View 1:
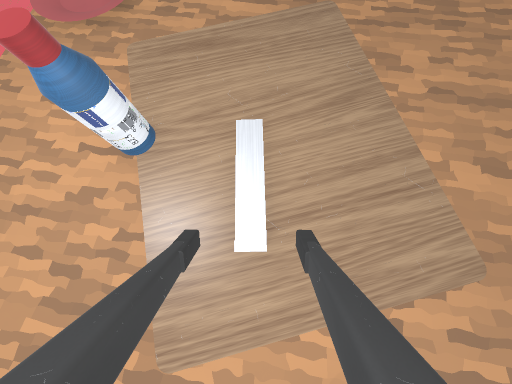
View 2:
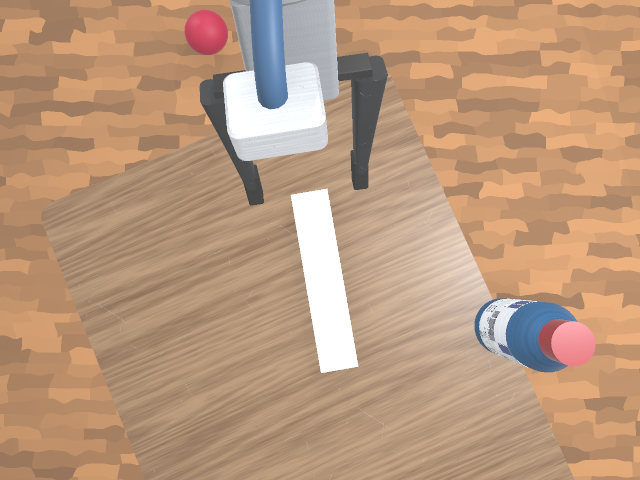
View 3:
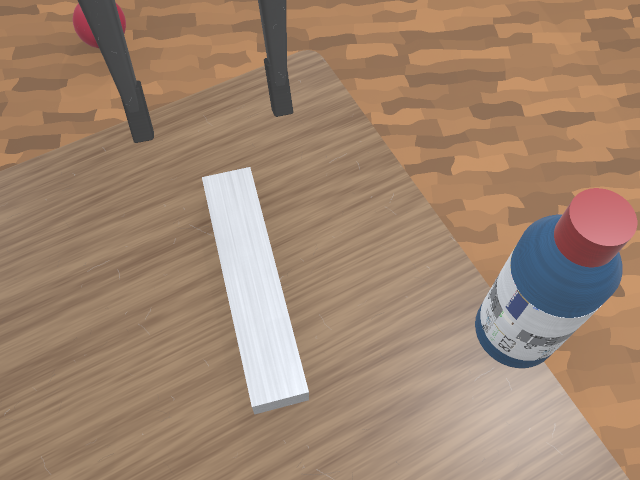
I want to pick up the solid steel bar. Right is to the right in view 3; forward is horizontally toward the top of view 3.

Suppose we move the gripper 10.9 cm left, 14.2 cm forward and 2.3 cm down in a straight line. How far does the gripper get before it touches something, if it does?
All the way
